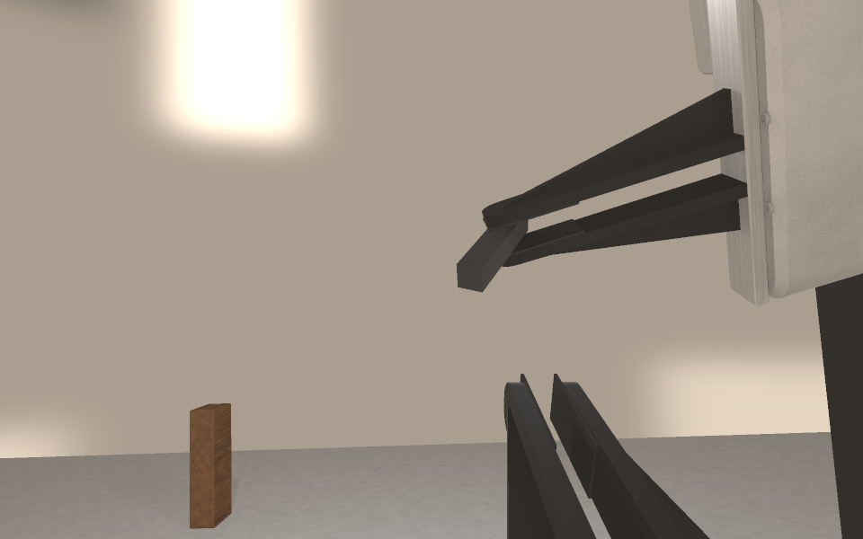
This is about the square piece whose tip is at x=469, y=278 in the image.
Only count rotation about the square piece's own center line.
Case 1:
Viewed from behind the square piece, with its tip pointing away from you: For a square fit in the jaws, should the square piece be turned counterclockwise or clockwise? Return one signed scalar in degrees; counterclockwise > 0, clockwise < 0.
-15
